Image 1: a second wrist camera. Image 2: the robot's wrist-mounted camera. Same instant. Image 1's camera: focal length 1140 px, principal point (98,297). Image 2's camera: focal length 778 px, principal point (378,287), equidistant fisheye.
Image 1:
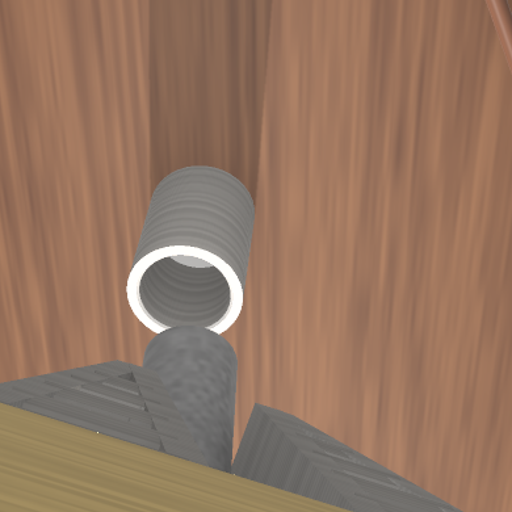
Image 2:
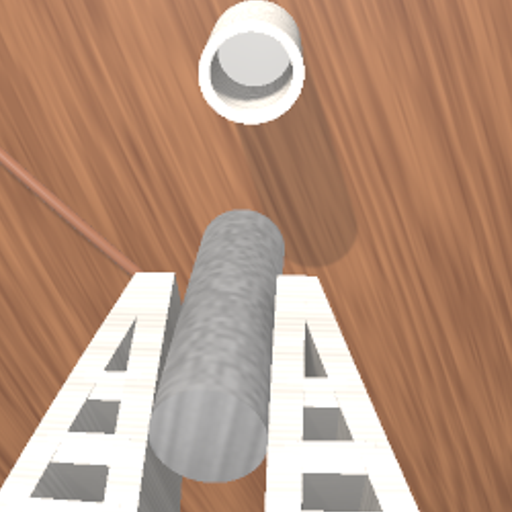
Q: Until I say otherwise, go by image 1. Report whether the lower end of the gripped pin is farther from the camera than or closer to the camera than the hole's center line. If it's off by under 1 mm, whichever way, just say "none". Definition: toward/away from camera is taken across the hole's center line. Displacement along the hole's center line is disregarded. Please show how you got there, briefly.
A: Image 1: leading end at (190,362), hole at (184,294)
Image 2: leading end at (243,247), hole at (251,73)
Let g be the gap along the axis, d the offset away from image 1's camera, and s the offset to the right in image 1
s ≈ 2.1 mm
In image 1 it looks 6.4 mm out along the axis: 0.59 g + 0.81 d - 0.01 s = 6.4
In image 2 it looks 19.1 mm out along the axis: 0.25 g - 0.92 d + 0.29 s = 19.1
Solving: g = 28.0 mm, d = -12.5 mm
Answer: Closer
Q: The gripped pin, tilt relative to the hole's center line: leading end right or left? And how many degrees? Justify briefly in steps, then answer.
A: Leading end at (190,362)
10 mm back along its center line: (182,431)
If it were straight, that would be at (177,429)
The difference has a component of 5.5 px right
At about 10.91 px/mm, that's 5.5 / 10.91 = 0.5 mm
Its rear end leans asin(0.5 / 10) = 3° that way, so its leading end points left
Answer: 3° left
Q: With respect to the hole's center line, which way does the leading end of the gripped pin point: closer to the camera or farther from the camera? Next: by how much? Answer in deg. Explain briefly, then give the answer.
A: If it were straight, the gripped pin would be seen about 39° from end-on
It's seen about 40° from end-on
Its rear end leans 40 - 39 = 1° farther from the camera, so its leading end points closer to the camera
Answer: 1° closer
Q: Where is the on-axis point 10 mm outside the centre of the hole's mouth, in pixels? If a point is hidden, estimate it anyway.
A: (173,343)
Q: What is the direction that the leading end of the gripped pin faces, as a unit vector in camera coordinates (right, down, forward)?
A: [0.13, -0.60, 0.79]
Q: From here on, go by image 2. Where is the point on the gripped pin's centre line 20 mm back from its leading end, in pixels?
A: (223,349)
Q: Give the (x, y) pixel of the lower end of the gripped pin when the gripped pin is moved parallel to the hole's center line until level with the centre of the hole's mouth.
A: (250,159)
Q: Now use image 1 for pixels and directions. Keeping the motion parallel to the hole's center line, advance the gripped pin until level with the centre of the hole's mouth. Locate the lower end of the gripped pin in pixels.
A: (218,215)
